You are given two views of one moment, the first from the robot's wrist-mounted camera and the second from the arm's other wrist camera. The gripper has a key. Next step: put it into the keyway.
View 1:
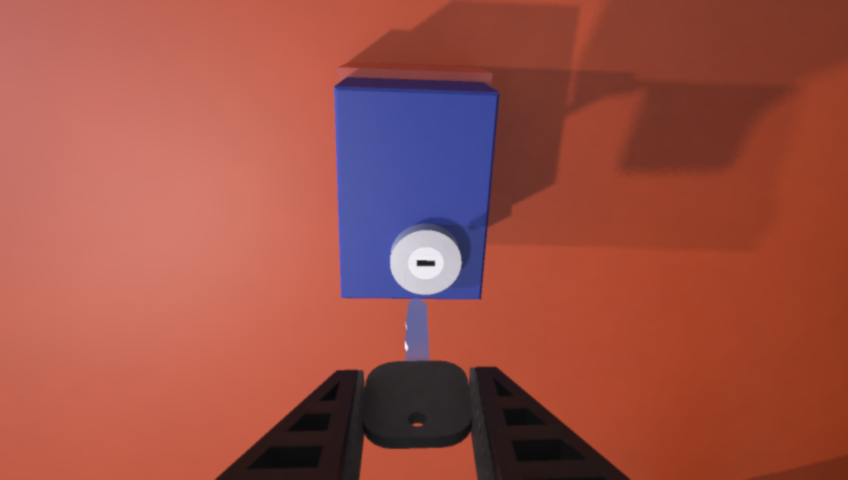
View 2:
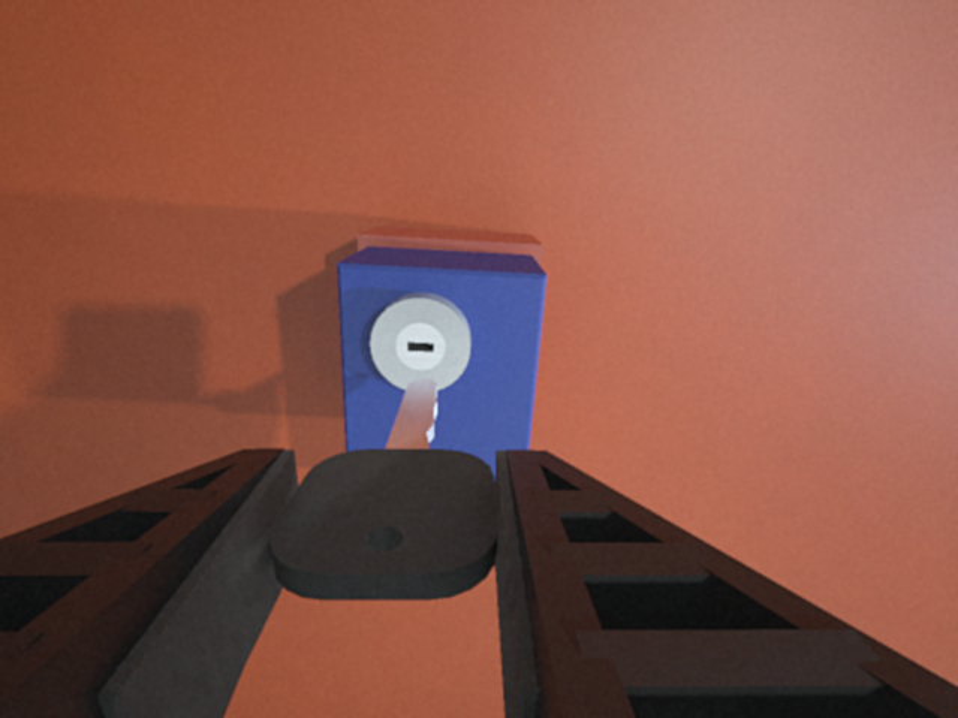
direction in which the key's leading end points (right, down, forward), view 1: [-0.03, -0.41, 0.91]
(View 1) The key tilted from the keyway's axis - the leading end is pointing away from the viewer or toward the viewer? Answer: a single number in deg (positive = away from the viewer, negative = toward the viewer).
-2
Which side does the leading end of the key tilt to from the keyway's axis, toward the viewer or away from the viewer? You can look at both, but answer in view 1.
toward
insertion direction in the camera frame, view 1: [-0.05, -0.38, 0.93]
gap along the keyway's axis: 25 mm
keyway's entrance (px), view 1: [425, 263]
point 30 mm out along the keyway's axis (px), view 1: [429, 307]
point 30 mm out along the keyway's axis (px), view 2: [403, 396]
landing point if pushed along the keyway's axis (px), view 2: [436, 344]
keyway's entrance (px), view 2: [420, 347]
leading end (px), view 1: [415, 301]
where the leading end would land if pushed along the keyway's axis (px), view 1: [414, 265]
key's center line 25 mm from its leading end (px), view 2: [411, 441]
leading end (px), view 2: [426, 383]
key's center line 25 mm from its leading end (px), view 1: [416, 353]
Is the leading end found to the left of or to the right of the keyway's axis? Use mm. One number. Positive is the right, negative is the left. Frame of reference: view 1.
-4
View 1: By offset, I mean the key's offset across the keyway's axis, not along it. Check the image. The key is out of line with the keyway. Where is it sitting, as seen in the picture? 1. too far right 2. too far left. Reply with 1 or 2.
2
